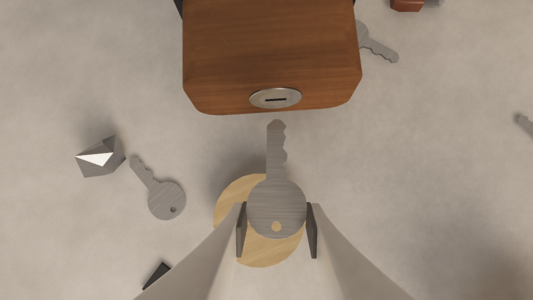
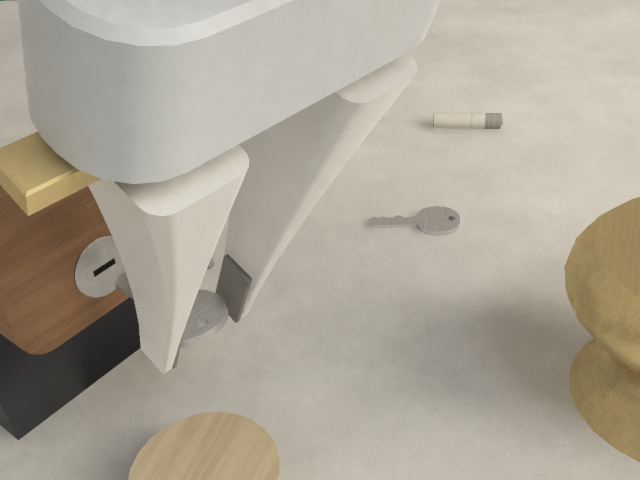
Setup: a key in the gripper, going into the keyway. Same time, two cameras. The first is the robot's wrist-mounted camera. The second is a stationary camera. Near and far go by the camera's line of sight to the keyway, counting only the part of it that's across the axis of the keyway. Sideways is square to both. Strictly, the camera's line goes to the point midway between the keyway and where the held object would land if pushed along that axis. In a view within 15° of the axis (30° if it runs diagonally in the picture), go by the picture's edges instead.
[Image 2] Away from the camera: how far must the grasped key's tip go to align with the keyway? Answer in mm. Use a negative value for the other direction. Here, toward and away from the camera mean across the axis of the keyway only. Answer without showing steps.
0
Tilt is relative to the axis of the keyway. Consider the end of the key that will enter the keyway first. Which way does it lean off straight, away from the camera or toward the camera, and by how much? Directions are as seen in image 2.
Away from the camera, 6°
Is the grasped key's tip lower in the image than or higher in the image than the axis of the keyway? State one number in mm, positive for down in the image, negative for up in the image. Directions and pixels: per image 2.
0
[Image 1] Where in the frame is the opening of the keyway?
(275, 99)
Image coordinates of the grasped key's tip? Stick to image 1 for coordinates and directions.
(277, 120)
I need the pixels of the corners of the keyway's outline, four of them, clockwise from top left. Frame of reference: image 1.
(265, 99), (286, 97), (286, 100), (265, 101)
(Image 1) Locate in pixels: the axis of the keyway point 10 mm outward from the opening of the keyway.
(277, 121)
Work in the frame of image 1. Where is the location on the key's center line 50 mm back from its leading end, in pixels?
(276, 238)
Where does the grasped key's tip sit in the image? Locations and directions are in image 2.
(121, 276)
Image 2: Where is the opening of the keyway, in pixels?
(104, 267)
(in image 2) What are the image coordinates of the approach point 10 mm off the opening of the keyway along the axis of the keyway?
(122, 277)
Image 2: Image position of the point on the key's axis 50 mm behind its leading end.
(212, 331)
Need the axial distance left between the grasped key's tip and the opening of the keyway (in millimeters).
9 mm
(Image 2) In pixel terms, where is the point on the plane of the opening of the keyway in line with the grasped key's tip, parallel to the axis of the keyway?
(104, 267)
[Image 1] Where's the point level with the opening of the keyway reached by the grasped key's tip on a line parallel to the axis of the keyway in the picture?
(275, 99)
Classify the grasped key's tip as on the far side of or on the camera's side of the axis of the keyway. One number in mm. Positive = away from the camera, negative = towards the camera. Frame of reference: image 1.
0
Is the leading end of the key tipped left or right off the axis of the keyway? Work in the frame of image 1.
Right
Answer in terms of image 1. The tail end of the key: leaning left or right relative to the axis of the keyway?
Left
